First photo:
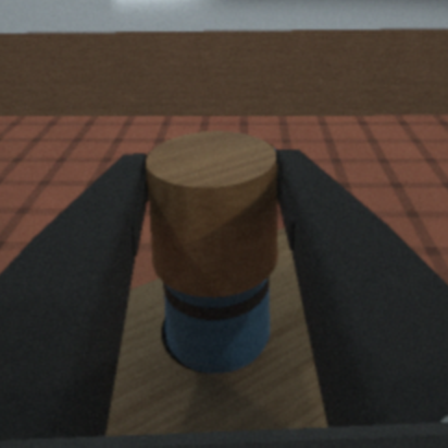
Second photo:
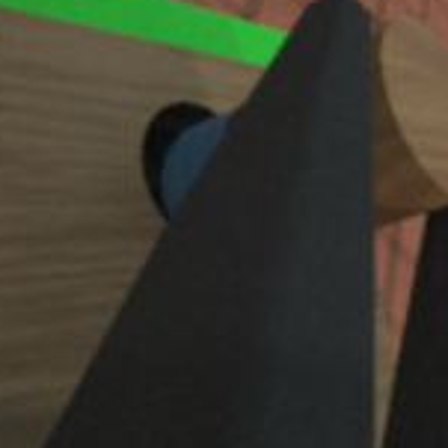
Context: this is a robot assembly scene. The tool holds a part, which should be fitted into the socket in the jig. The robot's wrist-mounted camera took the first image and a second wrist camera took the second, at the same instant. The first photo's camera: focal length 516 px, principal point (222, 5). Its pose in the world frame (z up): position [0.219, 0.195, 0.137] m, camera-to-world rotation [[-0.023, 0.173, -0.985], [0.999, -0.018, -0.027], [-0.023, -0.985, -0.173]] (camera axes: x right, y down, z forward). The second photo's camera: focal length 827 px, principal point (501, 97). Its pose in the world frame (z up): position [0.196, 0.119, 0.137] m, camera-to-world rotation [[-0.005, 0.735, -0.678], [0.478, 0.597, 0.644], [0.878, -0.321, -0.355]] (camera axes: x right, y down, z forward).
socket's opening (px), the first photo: (213, 327)
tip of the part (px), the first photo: (218, 332)
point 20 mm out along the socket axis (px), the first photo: (211, 248)
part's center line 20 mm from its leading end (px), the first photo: (215, 247)
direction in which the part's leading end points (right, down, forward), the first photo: [0.03, 0.99, 0.14]
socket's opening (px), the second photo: (202, 172)
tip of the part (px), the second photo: (216, 196)
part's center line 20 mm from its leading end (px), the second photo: (319, 154)
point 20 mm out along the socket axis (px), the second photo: (301, 134)
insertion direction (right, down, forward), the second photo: [-0.88, 0.32, 0.35]
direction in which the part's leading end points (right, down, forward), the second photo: [-0.87, 0.35, 0.34]
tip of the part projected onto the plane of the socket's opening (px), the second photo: (200, 202)
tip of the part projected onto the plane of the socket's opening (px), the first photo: (218, 345)
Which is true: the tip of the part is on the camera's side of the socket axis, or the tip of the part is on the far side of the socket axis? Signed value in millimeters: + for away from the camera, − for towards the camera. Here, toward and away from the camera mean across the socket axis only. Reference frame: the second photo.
-2.8
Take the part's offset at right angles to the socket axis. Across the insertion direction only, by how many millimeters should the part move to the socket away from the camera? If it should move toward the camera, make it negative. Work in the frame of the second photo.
+2.8 mm
